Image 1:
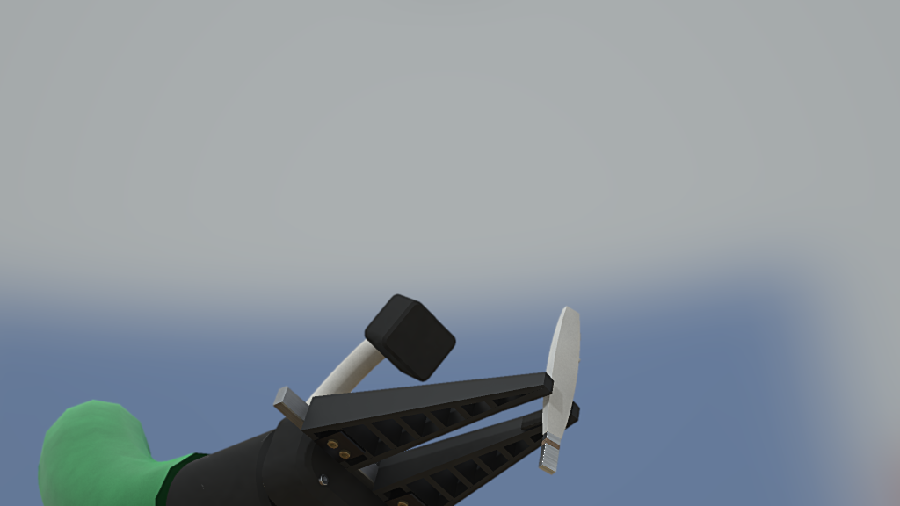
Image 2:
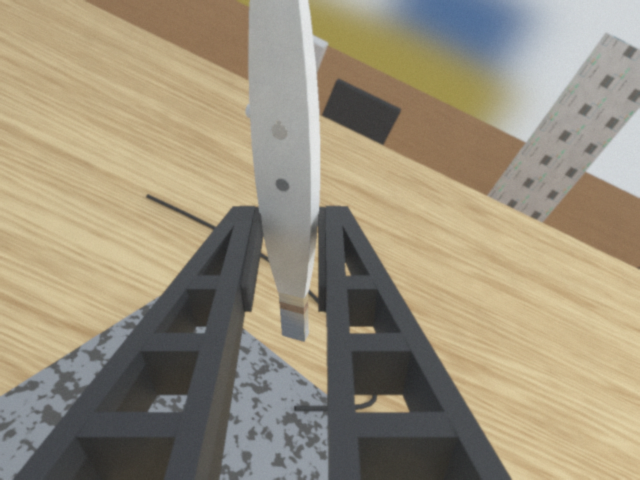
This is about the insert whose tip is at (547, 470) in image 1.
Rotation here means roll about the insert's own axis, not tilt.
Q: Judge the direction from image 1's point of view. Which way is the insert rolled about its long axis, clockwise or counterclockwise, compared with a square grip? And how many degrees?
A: 19° counterclockwise
